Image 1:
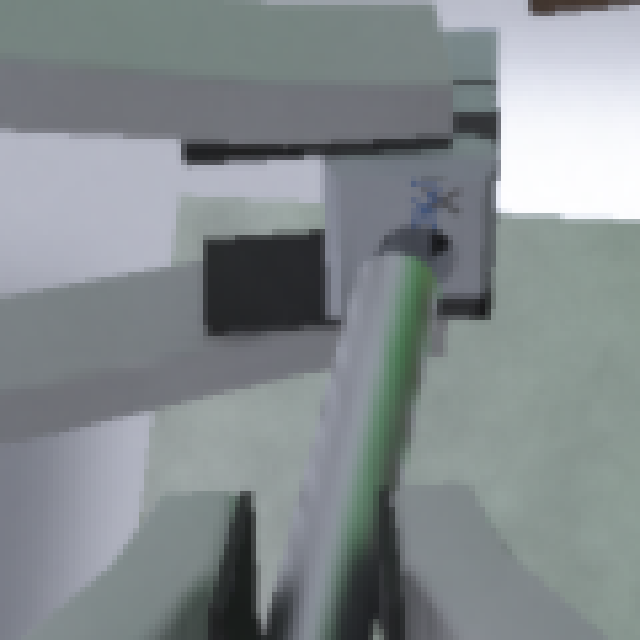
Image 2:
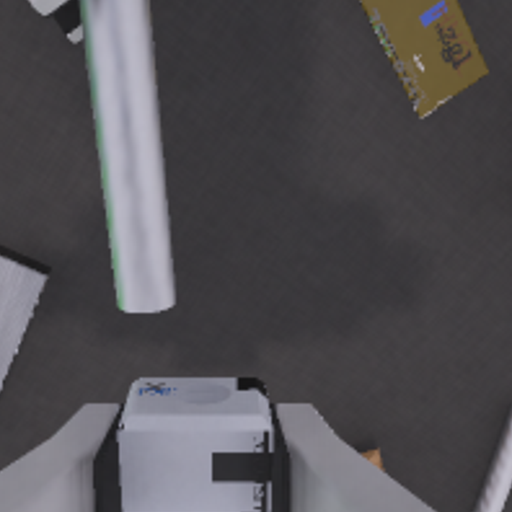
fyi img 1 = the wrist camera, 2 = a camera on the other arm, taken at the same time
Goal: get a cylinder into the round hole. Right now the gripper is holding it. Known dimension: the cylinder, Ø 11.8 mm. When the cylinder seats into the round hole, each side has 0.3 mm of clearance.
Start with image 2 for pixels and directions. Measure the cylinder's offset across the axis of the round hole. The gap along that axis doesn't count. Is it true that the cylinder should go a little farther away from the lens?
Yes
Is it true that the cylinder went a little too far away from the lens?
No
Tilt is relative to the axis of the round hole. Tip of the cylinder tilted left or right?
Right
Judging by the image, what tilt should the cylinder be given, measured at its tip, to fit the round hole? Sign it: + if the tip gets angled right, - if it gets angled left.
-4°
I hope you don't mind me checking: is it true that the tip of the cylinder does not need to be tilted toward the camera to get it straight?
No
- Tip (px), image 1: (396, 289)
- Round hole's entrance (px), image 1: (416, 258)
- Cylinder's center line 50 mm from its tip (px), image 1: (337, 551)
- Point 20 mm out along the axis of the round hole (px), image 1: (413, 346)
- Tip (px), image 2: (147, 302)
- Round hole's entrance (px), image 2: (202, 393)
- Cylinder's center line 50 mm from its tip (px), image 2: (116, 24)
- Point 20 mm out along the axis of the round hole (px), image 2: (202, 302)
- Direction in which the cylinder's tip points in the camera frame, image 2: [0.06, 0.88, 0.46]
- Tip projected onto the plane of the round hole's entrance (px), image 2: (150, 397)
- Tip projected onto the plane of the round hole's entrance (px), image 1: (401, 198)
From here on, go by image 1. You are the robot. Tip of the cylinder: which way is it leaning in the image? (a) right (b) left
a
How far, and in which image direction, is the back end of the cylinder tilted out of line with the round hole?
6° to the left
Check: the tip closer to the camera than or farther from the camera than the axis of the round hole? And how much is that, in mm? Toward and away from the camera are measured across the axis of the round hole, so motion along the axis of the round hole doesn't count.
Closer, 11.0 mm
